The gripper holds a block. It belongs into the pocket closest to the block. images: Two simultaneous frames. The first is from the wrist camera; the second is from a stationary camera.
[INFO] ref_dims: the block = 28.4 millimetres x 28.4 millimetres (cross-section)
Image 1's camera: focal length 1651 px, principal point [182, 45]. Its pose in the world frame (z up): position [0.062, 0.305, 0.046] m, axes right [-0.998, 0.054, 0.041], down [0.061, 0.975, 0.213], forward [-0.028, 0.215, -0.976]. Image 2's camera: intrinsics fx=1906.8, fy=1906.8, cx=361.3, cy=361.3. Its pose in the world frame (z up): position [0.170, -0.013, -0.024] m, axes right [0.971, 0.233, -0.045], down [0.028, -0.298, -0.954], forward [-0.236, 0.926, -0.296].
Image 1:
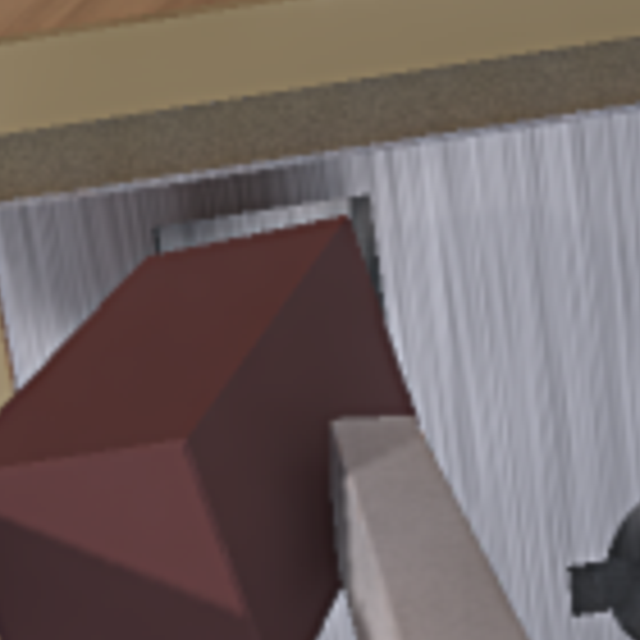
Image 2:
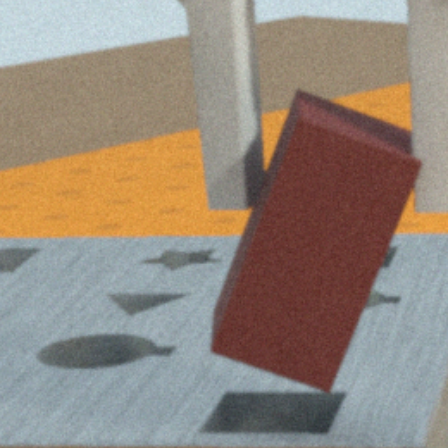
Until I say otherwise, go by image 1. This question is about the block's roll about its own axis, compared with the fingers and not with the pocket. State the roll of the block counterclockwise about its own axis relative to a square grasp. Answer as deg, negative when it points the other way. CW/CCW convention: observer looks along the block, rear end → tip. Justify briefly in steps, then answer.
Across its tip, its midline runs from [247, 237] to [315, 432]
Square in the fingers, that would run from [279, 236] to [284, 432]
So it's rolled about 18° counterclockwise
So: +18

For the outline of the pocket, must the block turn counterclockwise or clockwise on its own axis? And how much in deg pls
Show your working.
Across its tip, its midline runs from [247, 237] to [315, 432]
Matched to the pocket, that would run from [266, 235] to [296, 433]
So it's rolled about 11° counterclockwise
So: 11° clockwise

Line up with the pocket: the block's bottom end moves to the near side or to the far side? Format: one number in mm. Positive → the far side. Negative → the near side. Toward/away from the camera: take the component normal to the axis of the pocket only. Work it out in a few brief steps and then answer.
Image 1: tip at [281, 336], pocket at [275, 313]
Image 2: tip at [269, 351], pocket at [275, 412]
Let g be the gap along the axis, d the offset away from image 1's camera, and s the offset to the right in image 1
s ≈ 0.0 mm
In image 1 it looks 2.9 mm out along the axis: 0.38 g + 0.93 d = 2.9
In image 2 it looks 13.8 mm out along the axis: 0.95 g + 0.32 d + 0.03 s = 13.8
Solving: g = 15.6 mm, d = -3.3 mm
So: +3.3

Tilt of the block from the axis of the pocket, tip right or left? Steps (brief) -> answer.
Tip at [281, 336]
50 mm back along its center line: [130, 554]
If it were straight, that would be at [333, 534]
The difference has a component of 203.9 px left
At about 10.15 px/mm, that's 203.9 / 10.15 = 20.1 mm
Its rear end leans asin(20.1 / 50) = 24° that way, so its tip points right
So: Right
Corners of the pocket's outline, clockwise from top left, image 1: [151, 227], [370, 194], [396, 397], [183, 430]
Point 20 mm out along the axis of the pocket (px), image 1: [291, 373]
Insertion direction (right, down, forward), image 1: [-0.04, -0.21, 0.98]
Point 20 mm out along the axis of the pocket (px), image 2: [270, 329]
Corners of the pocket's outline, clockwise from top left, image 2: [225, 391], [347, 392], [328, 433], [198, 433]
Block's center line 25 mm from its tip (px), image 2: [308, 253]
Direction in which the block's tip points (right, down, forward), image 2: [-0.36, 0.88, 0.31]
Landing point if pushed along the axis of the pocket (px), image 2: [273, 416]
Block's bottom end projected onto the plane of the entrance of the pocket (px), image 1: [270, 291]
